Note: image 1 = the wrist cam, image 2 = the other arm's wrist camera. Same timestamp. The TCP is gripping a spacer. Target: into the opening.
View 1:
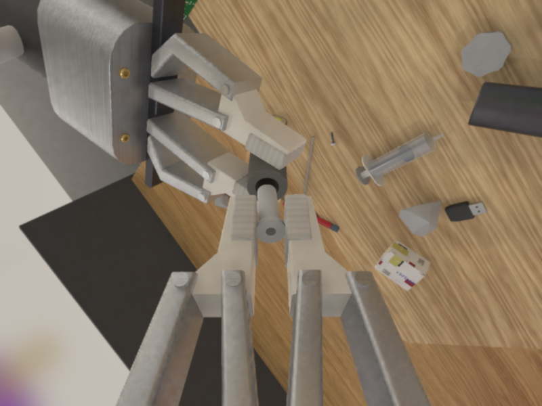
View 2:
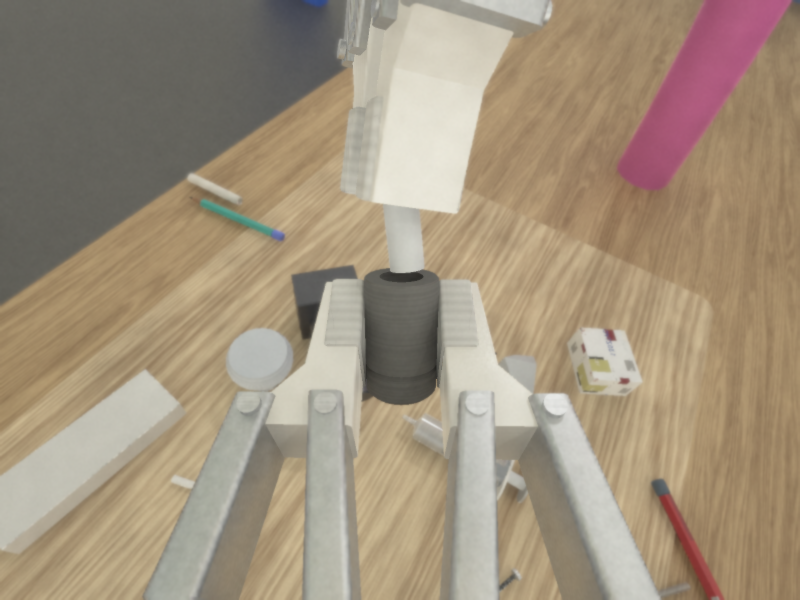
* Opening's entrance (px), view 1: x=267, y=187
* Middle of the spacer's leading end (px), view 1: x=266, y=192
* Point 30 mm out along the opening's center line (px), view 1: x=266, y=237
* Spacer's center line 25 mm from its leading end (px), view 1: x=270, y=229
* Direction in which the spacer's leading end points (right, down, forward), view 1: [-0.06, -0.57, 0.82]
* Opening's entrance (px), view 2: x=401, y=276
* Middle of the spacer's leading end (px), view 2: x=407, y=268
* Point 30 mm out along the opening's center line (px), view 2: x=401, y=143
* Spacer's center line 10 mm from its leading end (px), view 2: x=403, y=227
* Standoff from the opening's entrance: 1.8 mm
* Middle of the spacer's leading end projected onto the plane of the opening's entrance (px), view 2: x=407, y=275
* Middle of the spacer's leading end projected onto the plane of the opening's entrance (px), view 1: x=266, y=190
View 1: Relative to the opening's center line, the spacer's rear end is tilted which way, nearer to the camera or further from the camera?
Nearer
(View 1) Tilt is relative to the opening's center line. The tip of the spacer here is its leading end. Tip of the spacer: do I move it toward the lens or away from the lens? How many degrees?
Toward the lens, 5°
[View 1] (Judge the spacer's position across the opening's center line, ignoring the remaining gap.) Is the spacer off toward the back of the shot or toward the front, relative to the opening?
Toward the back
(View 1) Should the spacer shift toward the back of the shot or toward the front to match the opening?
Toward the front
